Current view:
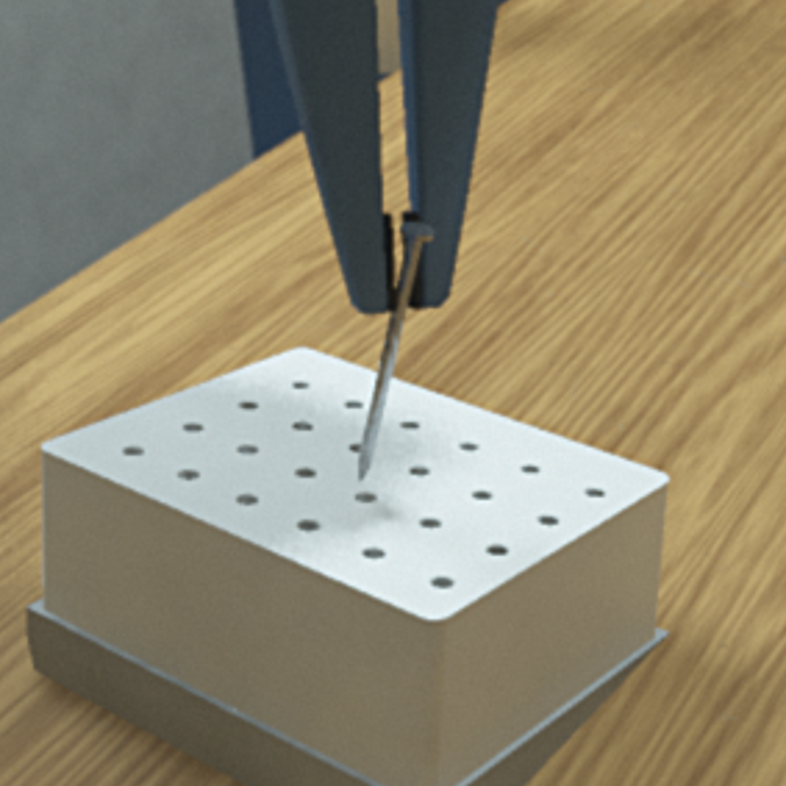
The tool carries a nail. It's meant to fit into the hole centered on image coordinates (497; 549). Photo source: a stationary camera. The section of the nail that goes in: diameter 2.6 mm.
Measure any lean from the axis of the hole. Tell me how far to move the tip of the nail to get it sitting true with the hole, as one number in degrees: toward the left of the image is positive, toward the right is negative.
-9°

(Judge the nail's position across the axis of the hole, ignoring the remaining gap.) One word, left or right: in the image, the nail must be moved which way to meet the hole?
right

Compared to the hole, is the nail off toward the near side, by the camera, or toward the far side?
Toward the far side, 15.2 mm.

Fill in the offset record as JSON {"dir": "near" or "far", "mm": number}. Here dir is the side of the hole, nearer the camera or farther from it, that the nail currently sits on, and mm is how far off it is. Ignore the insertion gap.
{"dir": "far", "mm": 15.2}

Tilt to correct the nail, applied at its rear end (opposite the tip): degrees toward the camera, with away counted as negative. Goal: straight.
-5°

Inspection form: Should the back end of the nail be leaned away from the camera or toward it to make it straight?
The back end should be leaned 5° away from the camera.
